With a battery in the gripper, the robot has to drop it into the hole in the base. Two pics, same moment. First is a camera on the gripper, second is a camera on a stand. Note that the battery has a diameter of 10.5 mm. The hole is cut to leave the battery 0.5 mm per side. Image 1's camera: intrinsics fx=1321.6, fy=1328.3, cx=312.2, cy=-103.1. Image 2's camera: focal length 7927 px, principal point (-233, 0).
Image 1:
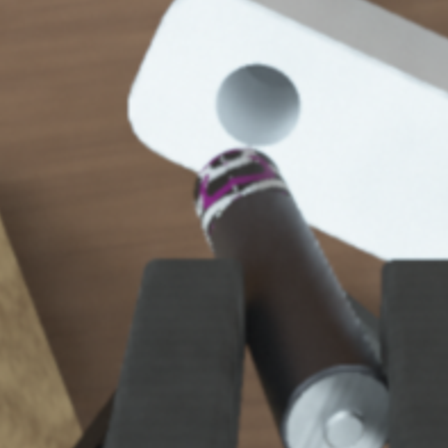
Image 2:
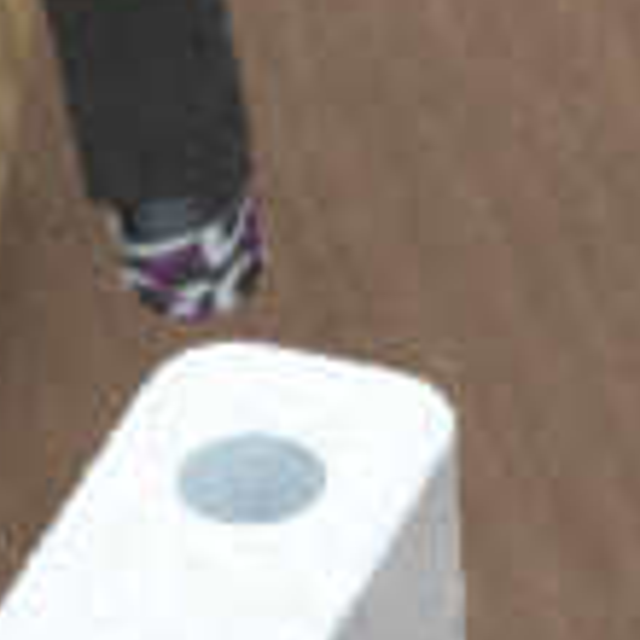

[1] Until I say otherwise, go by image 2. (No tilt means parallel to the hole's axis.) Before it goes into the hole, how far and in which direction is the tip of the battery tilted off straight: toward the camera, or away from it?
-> 19° away from the camera
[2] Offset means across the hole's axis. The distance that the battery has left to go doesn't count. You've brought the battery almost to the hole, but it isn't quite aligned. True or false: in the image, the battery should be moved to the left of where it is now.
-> False
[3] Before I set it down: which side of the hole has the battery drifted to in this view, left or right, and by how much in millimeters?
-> Left, 3.1 millimeters
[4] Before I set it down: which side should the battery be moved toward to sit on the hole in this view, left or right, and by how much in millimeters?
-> Right, 3.1 millimeters
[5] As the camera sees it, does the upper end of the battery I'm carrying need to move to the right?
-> Yes
